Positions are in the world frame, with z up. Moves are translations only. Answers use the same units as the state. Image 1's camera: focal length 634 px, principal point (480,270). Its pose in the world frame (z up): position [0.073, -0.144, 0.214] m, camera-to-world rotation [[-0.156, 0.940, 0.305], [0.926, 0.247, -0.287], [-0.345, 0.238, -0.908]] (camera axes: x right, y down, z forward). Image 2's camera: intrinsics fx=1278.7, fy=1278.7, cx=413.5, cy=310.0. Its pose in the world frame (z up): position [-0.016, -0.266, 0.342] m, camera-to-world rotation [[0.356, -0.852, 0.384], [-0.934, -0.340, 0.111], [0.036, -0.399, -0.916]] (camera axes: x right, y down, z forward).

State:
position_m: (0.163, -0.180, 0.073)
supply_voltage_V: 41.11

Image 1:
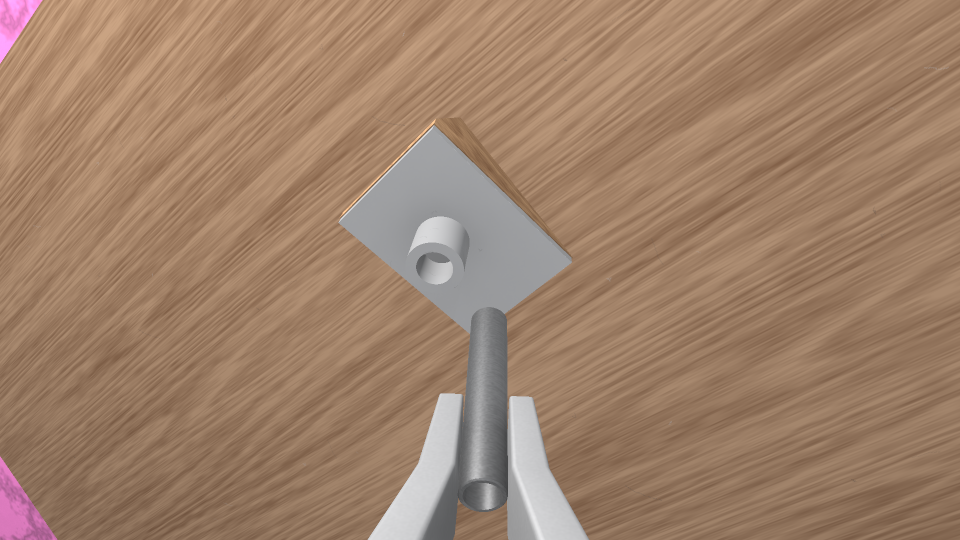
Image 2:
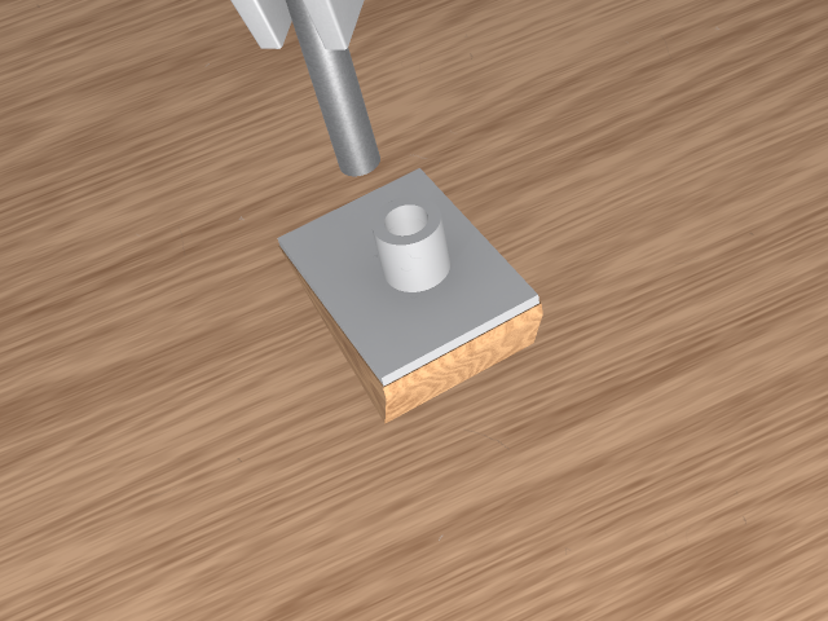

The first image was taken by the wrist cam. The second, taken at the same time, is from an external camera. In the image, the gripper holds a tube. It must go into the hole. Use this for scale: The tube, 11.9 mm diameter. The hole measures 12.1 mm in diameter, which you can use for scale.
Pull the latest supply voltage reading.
41.11 V
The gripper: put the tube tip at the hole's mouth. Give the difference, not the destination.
(-0.015, -0.020, 0.006)
